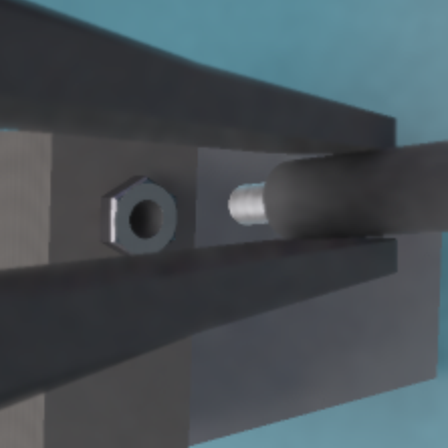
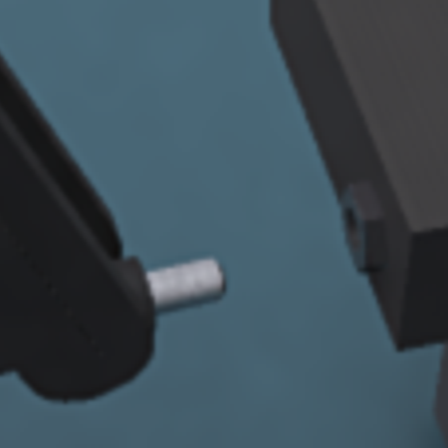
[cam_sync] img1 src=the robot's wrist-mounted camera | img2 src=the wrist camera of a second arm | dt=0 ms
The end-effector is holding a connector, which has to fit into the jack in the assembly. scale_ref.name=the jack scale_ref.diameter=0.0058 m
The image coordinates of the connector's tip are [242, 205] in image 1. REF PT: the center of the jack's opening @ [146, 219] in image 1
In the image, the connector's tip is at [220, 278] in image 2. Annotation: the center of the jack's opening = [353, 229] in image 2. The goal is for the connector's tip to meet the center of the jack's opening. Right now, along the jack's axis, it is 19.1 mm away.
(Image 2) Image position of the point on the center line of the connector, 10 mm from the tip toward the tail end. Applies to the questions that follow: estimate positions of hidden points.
[149, 295]
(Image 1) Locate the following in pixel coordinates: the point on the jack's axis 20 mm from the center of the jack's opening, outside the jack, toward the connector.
[240, 228]
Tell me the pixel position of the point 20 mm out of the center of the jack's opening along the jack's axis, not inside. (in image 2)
[208, 256]
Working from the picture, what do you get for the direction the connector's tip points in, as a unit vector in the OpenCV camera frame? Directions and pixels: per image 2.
[0.94, -0.15, 0.30]
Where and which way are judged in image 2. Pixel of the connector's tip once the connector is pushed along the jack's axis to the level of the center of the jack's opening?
[359, 252]
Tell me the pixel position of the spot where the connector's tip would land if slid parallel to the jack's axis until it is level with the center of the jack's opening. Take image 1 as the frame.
[152, 198]
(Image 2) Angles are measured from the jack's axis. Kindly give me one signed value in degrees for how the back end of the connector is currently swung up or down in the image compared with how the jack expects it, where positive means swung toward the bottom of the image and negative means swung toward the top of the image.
+3°
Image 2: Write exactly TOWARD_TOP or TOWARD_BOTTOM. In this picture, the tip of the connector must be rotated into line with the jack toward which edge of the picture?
TOWARD_BOTTOM
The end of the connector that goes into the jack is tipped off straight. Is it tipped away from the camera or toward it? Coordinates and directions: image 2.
away
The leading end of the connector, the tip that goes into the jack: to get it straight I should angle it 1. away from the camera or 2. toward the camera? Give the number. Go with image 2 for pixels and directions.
2
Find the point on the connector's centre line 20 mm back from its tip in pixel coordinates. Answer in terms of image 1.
[342, 195]
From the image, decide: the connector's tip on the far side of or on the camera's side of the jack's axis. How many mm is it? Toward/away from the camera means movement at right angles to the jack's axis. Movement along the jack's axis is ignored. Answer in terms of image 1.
0.7 mm to the far side
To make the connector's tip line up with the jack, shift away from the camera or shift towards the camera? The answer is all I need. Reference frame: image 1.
towards
